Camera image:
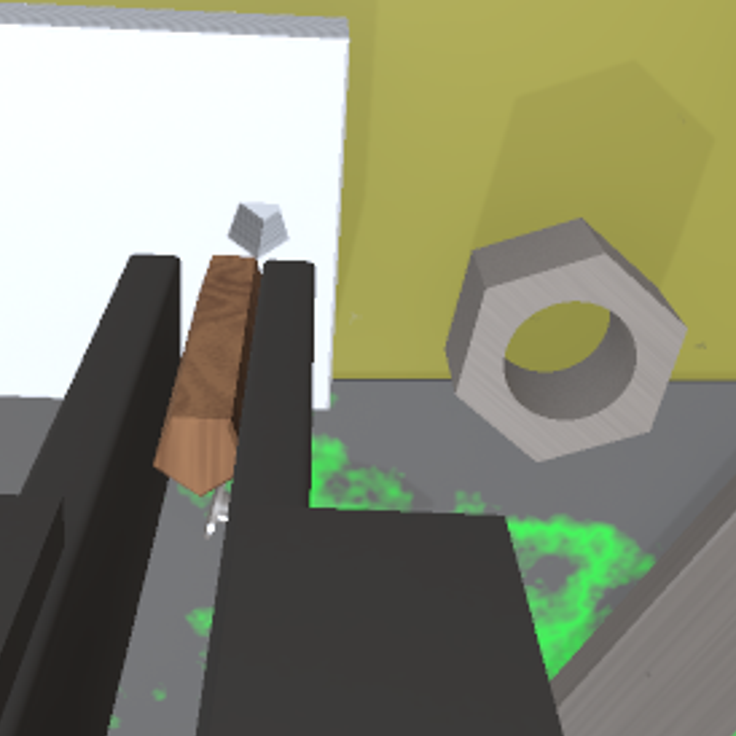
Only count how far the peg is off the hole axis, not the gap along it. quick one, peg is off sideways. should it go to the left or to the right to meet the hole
to the right

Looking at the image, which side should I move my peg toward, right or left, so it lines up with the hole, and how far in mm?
Right, 2 mm

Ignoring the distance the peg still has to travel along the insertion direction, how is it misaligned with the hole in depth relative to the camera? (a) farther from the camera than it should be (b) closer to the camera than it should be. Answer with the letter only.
b

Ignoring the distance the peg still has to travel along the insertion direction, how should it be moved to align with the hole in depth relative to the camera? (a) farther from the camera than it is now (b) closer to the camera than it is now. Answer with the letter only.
a

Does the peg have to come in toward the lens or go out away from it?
out
